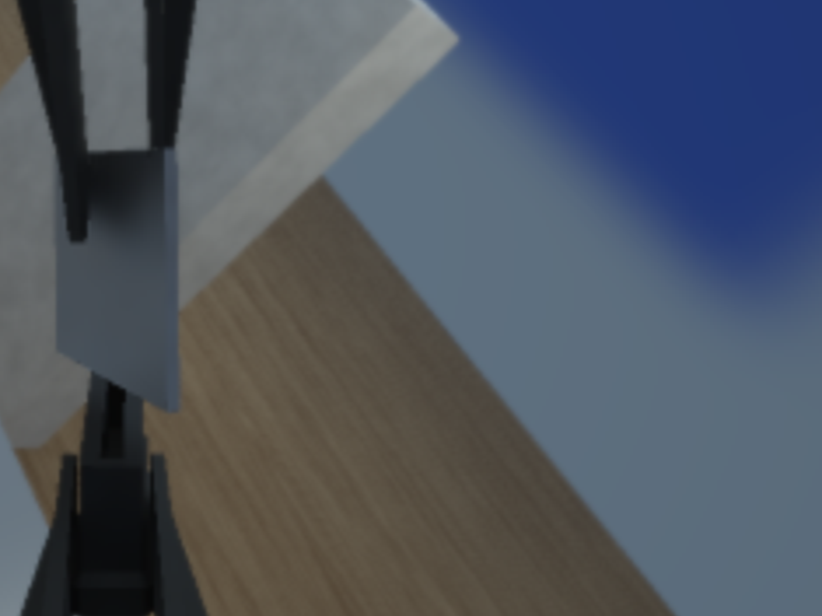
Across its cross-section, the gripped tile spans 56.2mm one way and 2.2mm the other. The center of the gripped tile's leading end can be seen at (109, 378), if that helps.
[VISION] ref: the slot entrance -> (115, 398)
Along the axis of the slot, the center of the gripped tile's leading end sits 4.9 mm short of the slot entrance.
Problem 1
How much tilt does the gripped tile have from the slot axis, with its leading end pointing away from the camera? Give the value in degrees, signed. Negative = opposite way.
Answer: -5

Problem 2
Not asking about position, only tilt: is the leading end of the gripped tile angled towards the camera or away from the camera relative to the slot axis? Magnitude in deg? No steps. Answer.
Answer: Towards, 5 deg

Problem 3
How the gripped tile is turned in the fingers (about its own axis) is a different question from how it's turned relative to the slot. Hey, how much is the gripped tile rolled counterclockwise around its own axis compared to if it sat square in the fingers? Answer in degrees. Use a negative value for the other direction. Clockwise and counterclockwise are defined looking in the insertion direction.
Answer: 25

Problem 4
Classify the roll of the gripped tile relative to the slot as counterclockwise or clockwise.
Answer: Counterclockwise

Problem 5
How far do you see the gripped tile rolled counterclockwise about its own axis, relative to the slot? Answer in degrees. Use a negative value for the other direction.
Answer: 22

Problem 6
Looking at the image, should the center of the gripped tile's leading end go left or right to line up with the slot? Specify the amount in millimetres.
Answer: Right, 1 mm

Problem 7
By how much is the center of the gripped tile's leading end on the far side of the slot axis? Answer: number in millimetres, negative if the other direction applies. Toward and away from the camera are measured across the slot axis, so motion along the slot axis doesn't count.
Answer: -3
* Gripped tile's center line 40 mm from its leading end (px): (106, 160)
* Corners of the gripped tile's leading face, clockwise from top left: (57, 352), (67, 351), (179, 411), (166, 413)
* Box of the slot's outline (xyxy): [100, 354, 126, 458]
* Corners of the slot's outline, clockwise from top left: (108, 354), (126, 354), (123, 458), (100, 458)
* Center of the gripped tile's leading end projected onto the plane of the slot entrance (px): (109, 404)
